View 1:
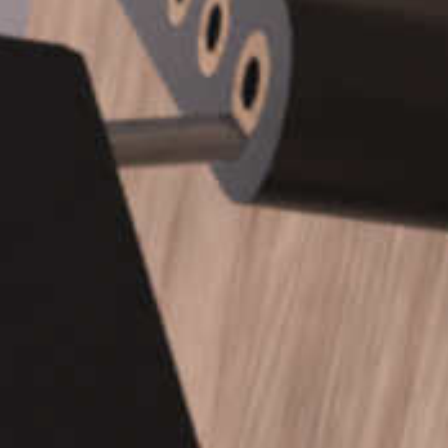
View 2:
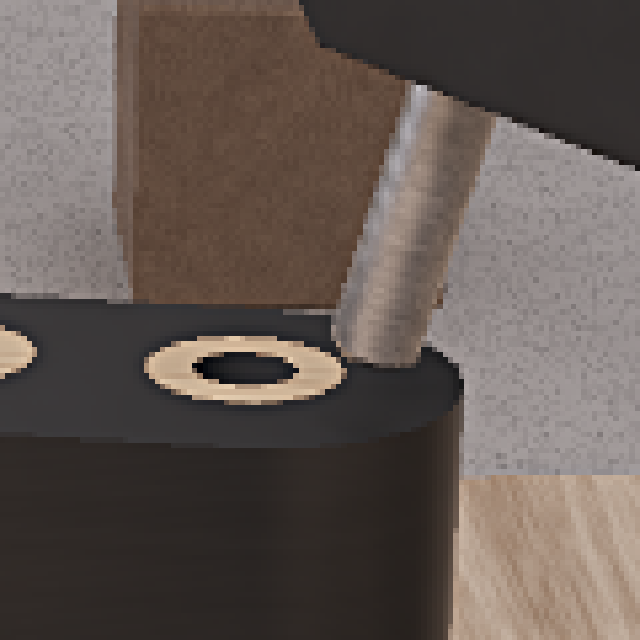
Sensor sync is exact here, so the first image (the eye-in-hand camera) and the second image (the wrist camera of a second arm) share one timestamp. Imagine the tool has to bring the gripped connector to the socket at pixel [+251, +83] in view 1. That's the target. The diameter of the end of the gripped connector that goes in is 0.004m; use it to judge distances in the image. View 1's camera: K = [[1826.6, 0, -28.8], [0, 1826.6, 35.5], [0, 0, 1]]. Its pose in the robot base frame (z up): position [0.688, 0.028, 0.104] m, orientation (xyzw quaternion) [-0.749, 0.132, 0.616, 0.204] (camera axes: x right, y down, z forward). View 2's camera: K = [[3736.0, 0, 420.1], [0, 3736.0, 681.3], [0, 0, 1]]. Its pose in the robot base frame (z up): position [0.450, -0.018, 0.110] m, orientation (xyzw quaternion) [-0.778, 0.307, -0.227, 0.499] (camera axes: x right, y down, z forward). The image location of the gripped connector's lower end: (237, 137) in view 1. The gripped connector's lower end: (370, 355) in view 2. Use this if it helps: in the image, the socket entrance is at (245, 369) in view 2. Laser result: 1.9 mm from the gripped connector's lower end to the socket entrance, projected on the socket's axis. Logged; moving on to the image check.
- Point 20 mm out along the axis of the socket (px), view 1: (20, 49)
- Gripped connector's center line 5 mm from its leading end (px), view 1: (182, 140)
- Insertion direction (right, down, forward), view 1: [0.98, 0.14, 0.16]
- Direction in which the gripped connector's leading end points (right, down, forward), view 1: [0.93, -0.03, 0.35]
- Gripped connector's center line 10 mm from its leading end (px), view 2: (437, 149)
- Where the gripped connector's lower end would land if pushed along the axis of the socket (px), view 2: (368, 398)
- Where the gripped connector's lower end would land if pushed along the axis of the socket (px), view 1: (259, 140)
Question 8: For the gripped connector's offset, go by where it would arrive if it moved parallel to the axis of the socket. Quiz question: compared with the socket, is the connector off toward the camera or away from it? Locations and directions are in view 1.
Toward it
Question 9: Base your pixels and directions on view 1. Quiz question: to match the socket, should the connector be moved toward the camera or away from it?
Away from it
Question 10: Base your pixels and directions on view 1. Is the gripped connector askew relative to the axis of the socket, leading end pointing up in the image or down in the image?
Up
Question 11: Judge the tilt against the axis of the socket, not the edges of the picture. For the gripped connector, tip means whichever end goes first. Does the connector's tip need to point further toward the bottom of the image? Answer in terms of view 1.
Yes
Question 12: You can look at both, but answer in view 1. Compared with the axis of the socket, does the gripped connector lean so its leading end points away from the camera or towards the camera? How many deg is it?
12° away
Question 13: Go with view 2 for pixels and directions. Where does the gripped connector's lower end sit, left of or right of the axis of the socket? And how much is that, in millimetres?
5.5 mm right
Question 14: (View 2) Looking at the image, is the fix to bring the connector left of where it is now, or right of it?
The fix is to bring it left.
